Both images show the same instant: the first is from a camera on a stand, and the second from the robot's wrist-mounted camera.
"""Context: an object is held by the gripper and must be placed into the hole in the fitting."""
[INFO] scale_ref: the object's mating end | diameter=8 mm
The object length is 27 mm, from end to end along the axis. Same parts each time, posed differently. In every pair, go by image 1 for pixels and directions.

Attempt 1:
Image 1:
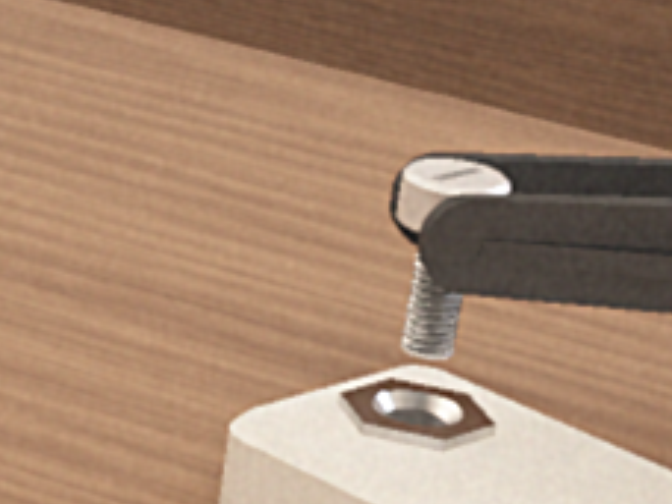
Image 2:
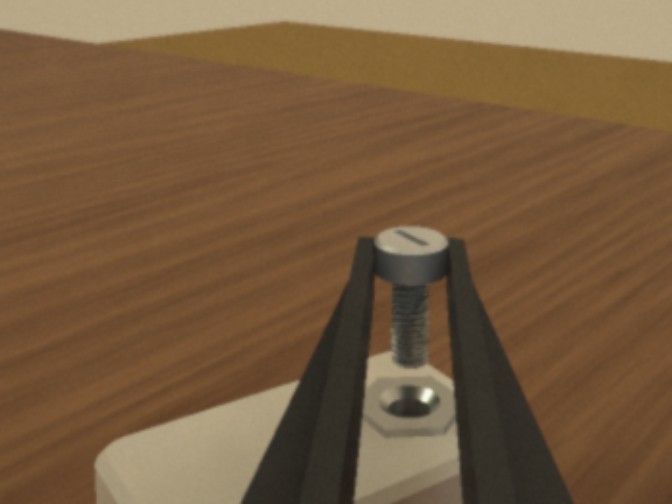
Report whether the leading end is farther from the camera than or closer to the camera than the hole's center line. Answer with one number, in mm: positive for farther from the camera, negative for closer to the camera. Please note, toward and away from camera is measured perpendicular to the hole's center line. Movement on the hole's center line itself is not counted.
0
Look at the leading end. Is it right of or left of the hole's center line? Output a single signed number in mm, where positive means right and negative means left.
0
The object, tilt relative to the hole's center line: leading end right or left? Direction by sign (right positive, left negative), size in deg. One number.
0.0
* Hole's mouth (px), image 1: (417,408)
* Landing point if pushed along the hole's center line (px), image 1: (417,408)
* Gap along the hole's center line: 9 mm

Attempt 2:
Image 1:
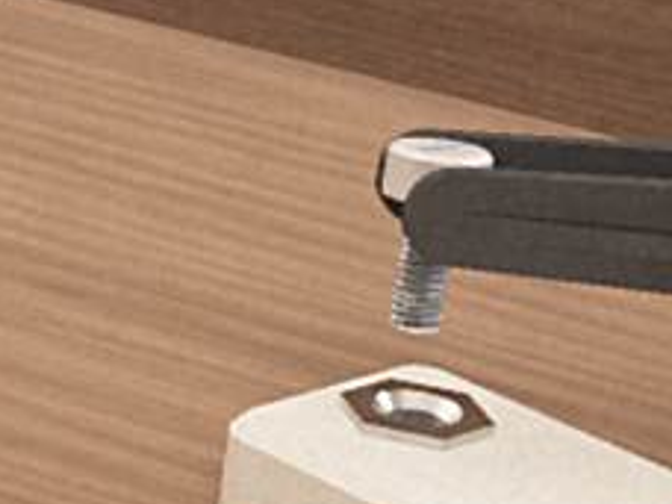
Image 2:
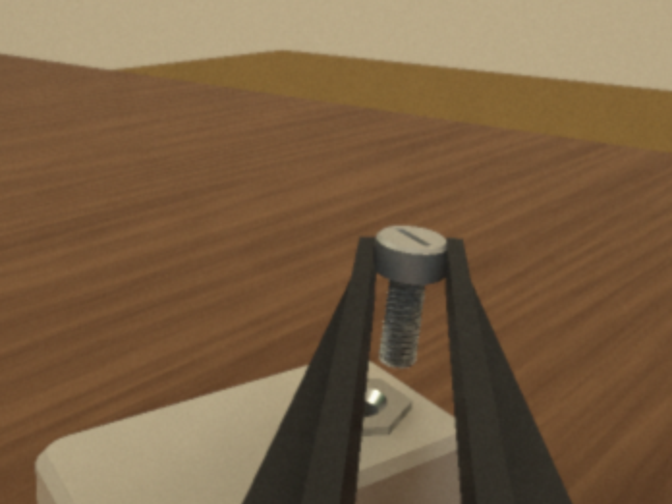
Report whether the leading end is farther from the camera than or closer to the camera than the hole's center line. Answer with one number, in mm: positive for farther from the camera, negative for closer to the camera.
8
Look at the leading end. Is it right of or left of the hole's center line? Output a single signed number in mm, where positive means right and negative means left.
-2
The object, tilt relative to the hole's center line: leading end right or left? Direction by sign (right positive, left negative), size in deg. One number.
1.2
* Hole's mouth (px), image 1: (417,408)
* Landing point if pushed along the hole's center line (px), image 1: (404,385)
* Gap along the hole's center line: 9 mm

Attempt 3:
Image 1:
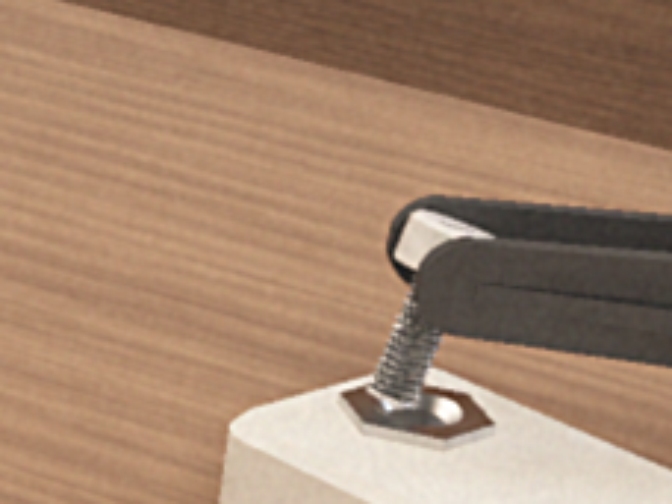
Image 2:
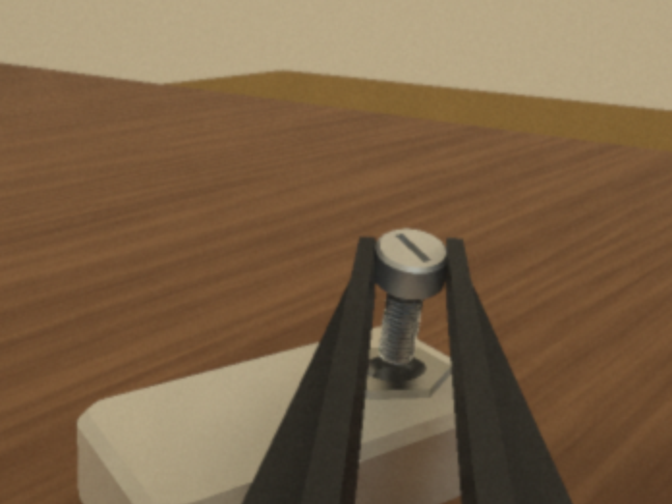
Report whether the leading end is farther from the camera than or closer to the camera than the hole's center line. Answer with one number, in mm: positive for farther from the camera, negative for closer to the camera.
-1
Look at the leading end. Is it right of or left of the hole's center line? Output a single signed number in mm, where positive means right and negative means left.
-4
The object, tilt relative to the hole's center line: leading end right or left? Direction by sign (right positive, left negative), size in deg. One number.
-13.2
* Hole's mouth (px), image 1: (417,408)
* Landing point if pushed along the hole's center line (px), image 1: (389,406)
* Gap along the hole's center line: 1 mm

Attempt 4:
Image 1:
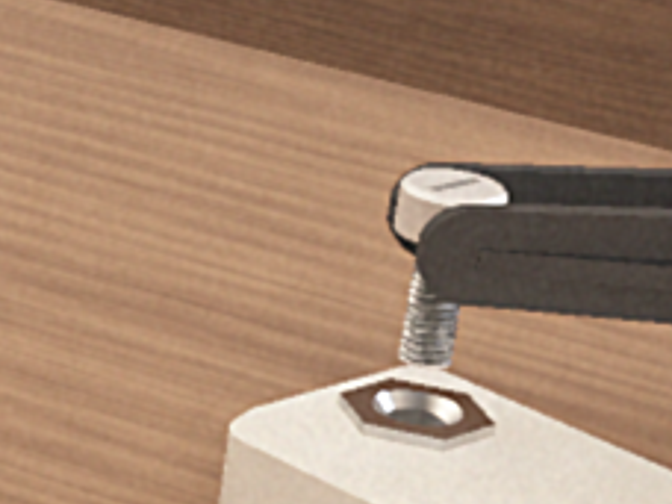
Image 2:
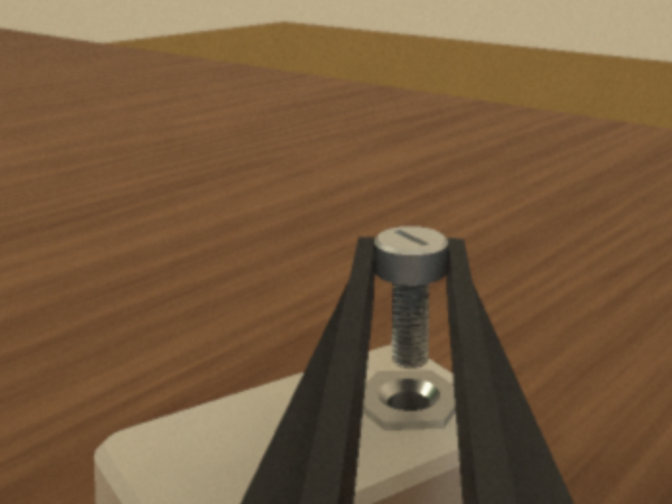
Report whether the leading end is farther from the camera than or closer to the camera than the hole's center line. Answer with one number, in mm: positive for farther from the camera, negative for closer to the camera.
0
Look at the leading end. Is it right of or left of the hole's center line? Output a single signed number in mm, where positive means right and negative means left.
0
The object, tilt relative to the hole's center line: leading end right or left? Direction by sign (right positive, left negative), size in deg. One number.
0.0
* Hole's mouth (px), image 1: (417,408)
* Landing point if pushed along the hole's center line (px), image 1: (416,407)
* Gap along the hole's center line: 8 mm

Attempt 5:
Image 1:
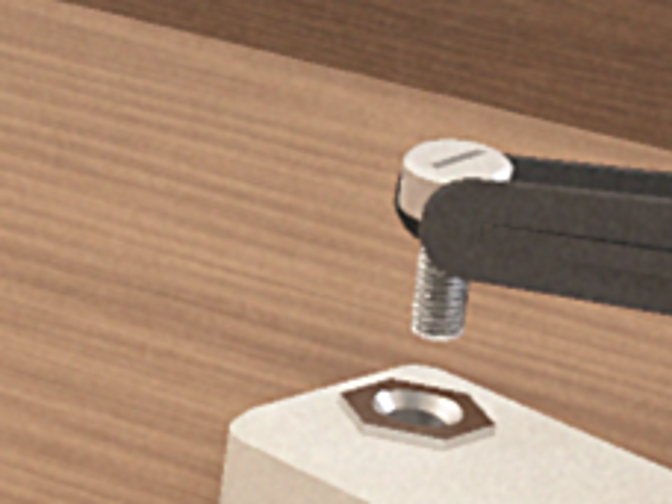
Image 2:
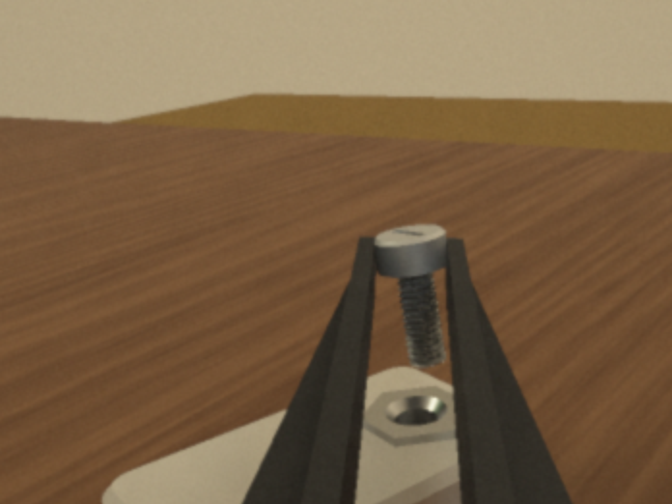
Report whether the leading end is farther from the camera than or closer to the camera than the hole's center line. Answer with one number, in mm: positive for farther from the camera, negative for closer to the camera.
4
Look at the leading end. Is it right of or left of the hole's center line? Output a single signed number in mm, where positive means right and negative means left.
1
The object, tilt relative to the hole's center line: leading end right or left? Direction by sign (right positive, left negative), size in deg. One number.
2.7
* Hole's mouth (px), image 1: (417,408)
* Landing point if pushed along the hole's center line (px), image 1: (425,400)
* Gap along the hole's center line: 11 mm
